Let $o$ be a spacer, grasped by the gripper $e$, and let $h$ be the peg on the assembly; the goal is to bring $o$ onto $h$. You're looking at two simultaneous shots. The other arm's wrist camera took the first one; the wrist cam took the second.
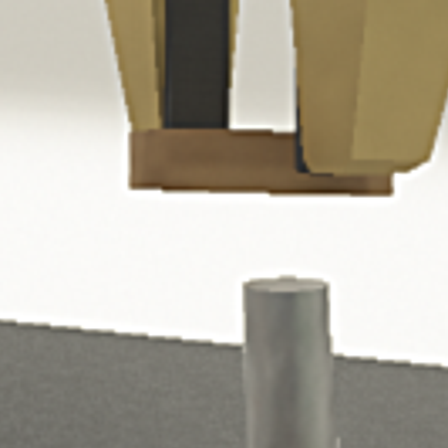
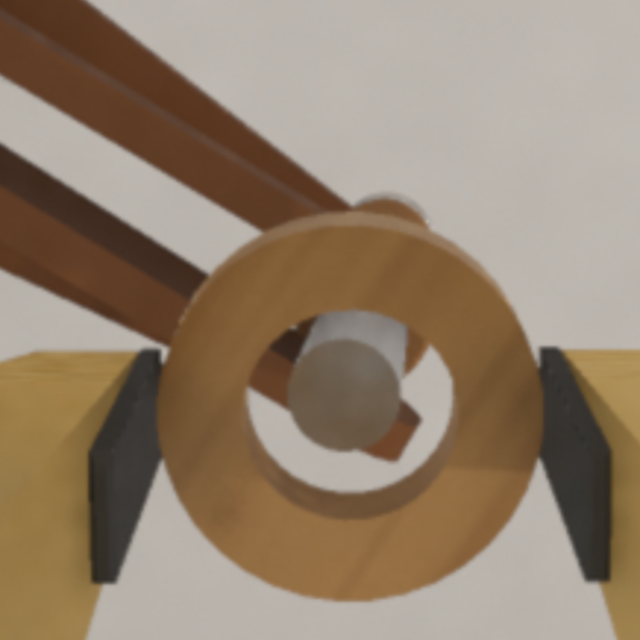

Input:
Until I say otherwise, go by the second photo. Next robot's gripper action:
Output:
Swing the spacer's rear end 3° left and 5° toward the top of the picture, pivoting on its leading end. Then push it straight on.
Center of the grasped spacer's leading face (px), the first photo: (259, 193)
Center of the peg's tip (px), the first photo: (285, 283)
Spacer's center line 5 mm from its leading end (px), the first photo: (259, 144)
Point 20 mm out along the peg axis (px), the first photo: (276, 84)
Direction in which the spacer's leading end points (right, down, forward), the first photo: [-0.02, 0.98, -0.18]
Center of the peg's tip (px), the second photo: (343, 395)
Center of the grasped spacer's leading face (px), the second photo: (350, 392)
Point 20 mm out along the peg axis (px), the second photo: (327, 455)
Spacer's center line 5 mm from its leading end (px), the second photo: (350, 412)
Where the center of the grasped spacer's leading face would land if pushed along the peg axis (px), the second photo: (355, 370)
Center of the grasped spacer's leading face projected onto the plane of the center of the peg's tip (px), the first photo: (262, 283)
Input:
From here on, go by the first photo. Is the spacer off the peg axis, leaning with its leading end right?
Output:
No
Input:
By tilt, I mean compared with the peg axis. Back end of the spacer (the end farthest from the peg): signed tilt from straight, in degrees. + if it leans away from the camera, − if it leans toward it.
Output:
5°
